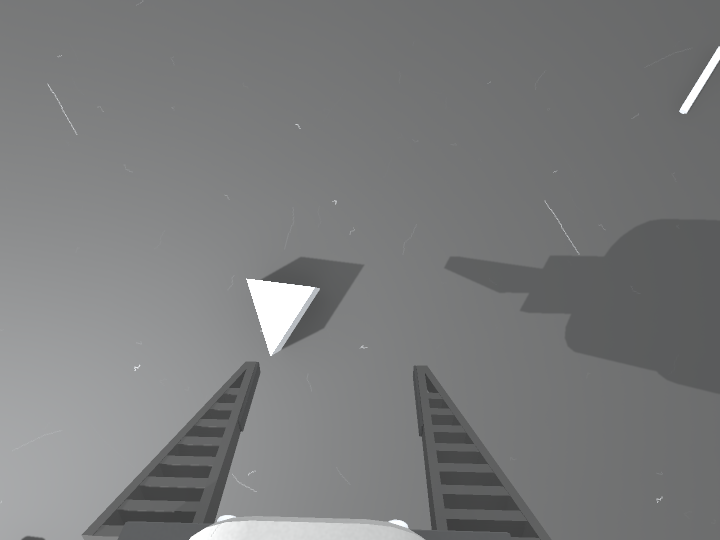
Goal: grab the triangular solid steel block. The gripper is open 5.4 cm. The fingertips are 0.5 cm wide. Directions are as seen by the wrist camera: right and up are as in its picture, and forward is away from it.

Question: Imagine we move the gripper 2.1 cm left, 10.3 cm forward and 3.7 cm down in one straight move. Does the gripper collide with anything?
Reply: Yes

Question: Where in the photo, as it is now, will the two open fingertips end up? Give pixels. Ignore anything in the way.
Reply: [262, 392] and [355, 394]

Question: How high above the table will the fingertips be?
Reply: -1.9 cm

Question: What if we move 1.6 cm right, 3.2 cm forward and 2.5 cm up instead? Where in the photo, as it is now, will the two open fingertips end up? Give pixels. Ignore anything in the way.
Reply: [315, 291] and [442, 294]
